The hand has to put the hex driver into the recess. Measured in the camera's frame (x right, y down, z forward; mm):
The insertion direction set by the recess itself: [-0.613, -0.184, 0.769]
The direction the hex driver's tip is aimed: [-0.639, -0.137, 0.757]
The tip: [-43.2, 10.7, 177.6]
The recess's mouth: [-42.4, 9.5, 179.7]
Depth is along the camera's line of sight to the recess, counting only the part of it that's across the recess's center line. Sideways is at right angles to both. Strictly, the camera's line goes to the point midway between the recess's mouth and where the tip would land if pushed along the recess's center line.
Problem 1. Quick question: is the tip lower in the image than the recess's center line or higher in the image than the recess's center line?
lower
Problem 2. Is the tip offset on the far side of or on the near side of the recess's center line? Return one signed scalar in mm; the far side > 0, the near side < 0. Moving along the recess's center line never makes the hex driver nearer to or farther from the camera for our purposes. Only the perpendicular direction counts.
-1.3
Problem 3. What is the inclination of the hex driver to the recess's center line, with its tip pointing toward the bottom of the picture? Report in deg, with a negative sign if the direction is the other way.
3
